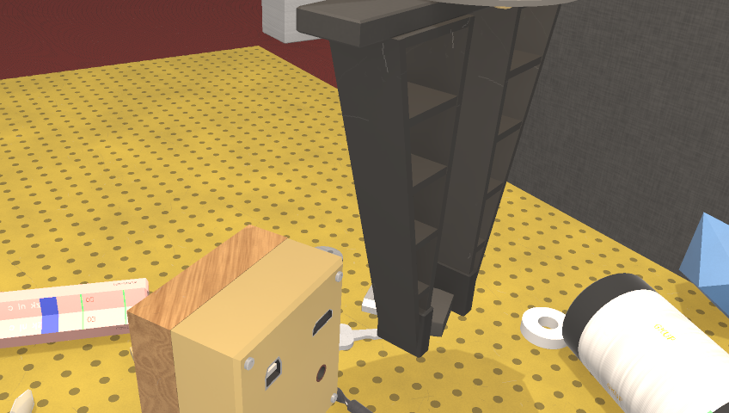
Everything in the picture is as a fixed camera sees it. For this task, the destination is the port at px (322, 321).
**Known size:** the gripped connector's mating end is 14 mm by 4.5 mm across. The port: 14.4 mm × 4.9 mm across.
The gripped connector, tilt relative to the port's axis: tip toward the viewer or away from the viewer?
toward
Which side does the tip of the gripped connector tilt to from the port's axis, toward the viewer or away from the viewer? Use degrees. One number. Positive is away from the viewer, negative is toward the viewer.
-7
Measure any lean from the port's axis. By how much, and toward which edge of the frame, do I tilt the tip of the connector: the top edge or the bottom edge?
6° toward the top edge
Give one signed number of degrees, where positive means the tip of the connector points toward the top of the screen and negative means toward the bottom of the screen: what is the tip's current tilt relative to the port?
-6
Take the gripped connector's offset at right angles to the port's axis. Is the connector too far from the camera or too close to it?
Too close to the camera, by 7.6 mm.
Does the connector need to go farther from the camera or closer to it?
Farther from the camera, by 7.6 mm.
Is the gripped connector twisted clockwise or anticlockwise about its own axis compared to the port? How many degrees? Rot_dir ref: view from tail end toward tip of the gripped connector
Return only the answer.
0°
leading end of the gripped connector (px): (367,295)
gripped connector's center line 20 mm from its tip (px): (418,308)
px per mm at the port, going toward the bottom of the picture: 2.6
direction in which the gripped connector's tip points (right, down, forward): [-0.95, -0.20, 0.25]
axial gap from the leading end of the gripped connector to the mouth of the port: 16.7 mm
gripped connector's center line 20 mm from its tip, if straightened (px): (415,313)
